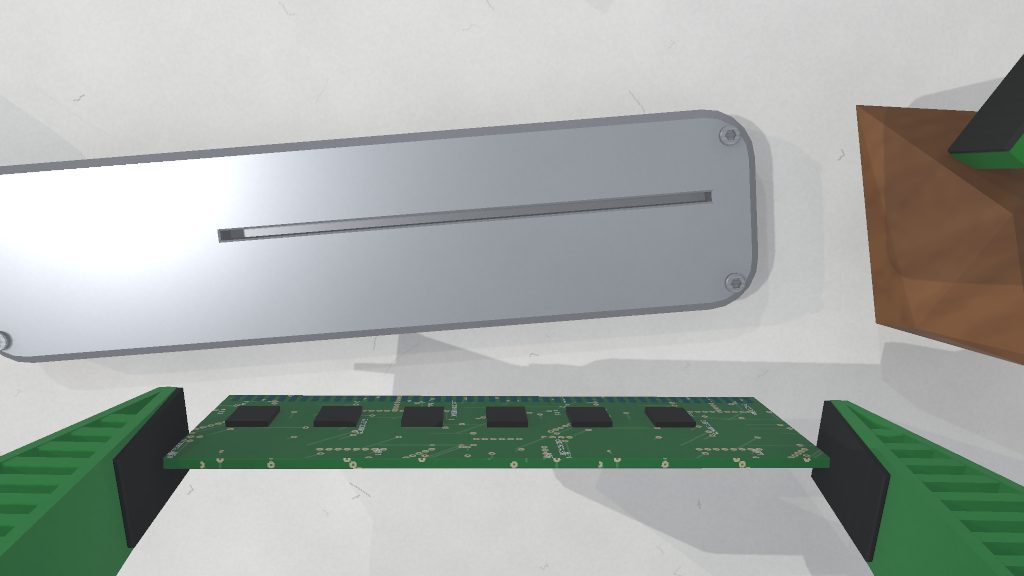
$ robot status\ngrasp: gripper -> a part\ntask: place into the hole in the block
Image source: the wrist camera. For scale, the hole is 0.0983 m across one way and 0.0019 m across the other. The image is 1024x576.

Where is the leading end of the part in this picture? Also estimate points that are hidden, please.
(496, 399)
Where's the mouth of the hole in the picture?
(465, 216)
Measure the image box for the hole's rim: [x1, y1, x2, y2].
[230, 192, 701, 239]
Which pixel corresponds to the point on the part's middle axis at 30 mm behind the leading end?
(504, 458)
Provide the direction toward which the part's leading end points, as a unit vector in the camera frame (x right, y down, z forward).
[-0.06, -0.15, 0.99]
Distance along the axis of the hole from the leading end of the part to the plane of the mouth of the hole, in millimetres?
Unclear when looking along the axis: probably 10 to 26 mm. A look from the side would help.
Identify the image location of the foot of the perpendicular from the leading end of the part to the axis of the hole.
(460, 221)
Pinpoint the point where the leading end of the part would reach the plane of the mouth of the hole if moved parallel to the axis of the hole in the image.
(497, 379)
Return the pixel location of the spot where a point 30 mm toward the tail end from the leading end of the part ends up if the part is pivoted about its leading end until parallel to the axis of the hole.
(493, 458)
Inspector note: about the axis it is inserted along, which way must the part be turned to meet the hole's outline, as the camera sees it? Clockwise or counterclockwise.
counterclockwise
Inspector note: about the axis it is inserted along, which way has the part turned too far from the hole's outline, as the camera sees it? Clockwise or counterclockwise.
clockwise
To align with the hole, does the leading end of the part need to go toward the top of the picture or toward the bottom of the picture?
Up
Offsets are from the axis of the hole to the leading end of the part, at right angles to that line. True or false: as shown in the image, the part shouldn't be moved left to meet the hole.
False
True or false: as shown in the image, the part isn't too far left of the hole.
True
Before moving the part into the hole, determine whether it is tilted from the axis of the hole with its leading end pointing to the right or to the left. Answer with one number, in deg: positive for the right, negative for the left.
-3
